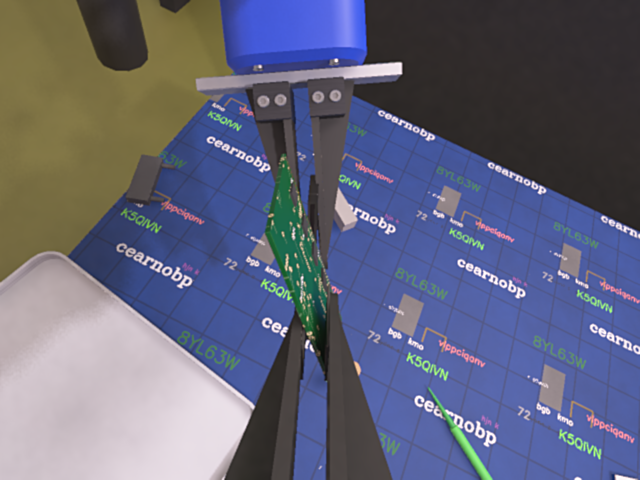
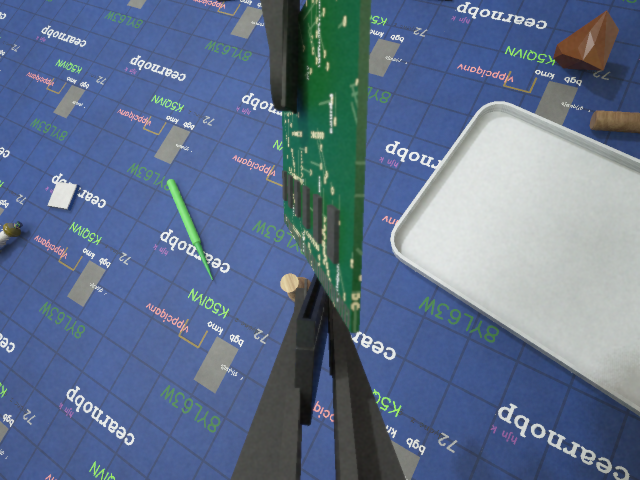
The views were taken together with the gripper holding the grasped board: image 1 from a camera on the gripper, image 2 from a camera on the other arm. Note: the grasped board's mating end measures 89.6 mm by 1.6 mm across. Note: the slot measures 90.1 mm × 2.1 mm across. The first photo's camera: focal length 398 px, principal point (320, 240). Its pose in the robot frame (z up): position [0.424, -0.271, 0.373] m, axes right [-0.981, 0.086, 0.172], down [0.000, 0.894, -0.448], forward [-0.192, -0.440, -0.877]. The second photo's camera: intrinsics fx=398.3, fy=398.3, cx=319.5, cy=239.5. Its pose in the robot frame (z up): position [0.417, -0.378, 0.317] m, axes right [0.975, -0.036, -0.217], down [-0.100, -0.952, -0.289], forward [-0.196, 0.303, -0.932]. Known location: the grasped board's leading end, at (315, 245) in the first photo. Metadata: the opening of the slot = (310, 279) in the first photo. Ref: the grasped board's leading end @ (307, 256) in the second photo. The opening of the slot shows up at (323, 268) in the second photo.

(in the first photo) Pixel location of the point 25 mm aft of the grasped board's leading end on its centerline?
(315, 278)

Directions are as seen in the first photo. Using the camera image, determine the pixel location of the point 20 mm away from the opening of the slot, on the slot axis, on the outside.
(308, 306)

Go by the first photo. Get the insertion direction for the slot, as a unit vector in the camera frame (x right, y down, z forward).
[0.02, -0.56, 0.83]

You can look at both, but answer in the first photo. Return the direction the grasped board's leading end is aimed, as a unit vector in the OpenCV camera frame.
[-0.01, -0.51, 0.86]

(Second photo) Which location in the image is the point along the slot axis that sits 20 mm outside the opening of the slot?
(325, 213)

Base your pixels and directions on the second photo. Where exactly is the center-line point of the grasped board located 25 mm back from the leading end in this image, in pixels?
(307, 166)

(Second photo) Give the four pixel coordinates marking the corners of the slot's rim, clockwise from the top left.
(329, 242), (333, 242), (311, 316), (303, 315)

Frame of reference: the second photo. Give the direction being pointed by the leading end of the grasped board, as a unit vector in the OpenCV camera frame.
[-0.01, 0.96, 0.27]

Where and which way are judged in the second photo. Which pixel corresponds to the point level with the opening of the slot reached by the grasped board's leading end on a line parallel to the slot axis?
(306, 297)

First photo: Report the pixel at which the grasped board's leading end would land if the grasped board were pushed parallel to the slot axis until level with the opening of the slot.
(316, 230)

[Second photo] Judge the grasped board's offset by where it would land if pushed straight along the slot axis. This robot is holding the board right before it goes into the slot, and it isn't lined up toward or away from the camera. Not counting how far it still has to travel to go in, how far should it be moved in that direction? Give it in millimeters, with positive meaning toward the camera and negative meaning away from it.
-30.1 mm

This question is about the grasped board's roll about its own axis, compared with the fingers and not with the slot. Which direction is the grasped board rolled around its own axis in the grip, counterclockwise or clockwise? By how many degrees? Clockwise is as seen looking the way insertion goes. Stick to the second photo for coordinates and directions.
18 degrees counterclockwise

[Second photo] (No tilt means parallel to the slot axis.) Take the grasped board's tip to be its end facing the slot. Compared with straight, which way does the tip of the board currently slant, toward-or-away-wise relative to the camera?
Away from the camera

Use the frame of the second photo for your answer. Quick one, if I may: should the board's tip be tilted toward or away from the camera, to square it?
Toward

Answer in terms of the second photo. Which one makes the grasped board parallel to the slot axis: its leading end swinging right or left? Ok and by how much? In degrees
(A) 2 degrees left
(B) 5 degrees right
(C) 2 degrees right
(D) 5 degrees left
A

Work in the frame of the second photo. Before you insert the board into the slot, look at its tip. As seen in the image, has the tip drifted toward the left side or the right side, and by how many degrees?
The right side, 2 degrees

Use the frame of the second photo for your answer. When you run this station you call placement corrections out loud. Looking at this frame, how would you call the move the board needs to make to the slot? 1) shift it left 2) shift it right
2

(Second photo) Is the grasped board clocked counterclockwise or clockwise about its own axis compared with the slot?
counterclockwise
